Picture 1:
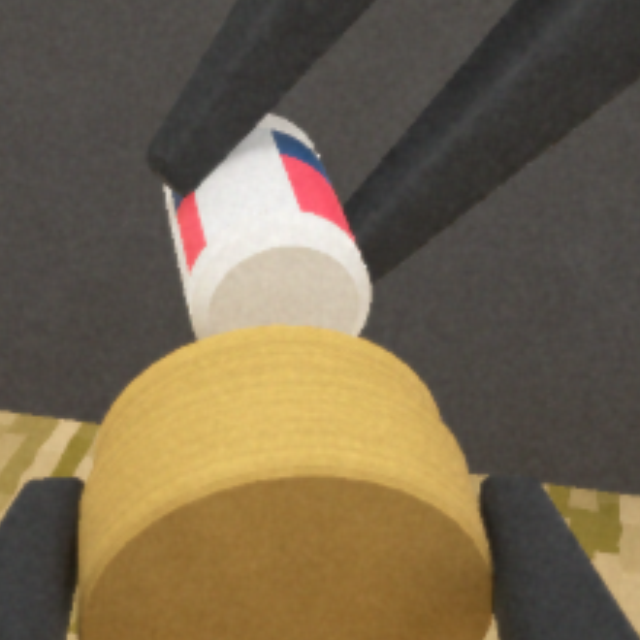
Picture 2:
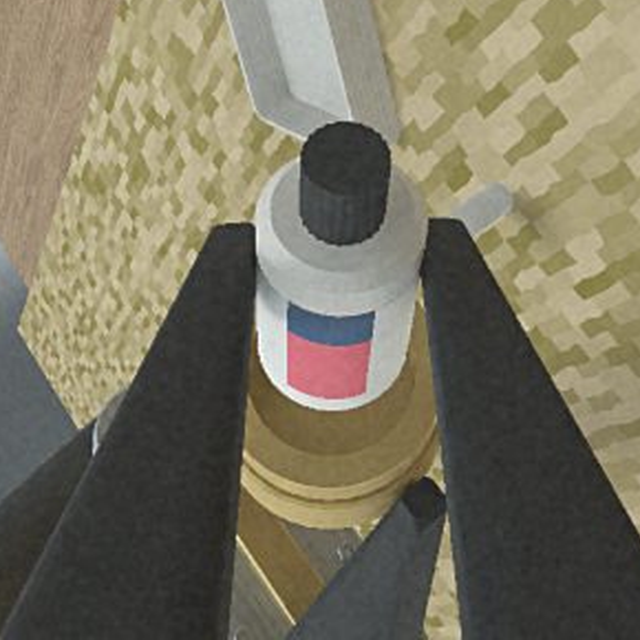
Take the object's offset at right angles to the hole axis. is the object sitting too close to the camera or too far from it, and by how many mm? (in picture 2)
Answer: too close to the camera, 4.6 mm
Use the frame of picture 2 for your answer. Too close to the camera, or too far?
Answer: Too close.
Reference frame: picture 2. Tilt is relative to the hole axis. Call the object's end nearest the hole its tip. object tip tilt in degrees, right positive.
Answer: -2.9
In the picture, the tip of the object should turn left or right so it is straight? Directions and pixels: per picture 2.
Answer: right
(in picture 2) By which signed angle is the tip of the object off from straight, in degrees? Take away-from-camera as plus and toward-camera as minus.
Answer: -7.1°
